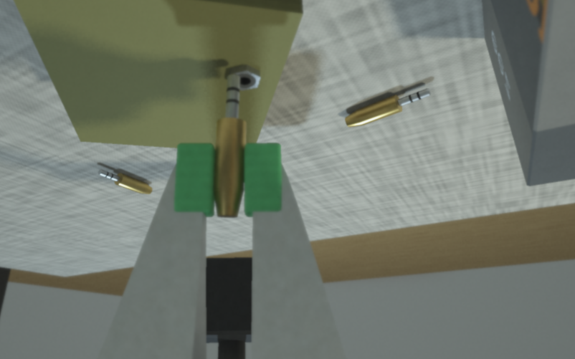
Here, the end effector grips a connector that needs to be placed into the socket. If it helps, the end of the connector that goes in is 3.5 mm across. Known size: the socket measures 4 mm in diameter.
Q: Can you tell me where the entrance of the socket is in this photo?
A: x=244, y=81
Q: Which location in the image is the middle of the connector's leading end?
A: x=233, y=75
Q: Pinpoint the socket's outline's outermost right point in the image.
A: x=251, y=81
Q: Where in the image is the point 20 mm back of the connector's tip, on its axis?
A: x=230, y=144
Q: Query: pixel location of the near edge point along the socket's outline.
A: x=244, y=76
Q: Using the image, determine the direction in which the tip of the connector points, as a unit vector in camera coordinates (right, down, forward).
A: [0.02, -0.97, 0.25]
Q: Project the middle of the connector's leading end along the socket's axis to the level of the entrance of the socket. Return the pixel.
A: x=233, y=69
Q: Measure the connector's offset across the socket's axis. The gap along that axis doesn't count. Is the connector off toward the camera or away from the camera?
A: toward the camera
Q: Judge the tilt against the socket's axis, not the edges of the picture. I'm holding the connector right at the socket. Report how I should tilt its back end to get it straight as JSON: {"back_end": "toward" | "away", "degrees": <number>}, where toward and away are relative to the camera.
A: {"back_end": "toward", "degrees": 9}
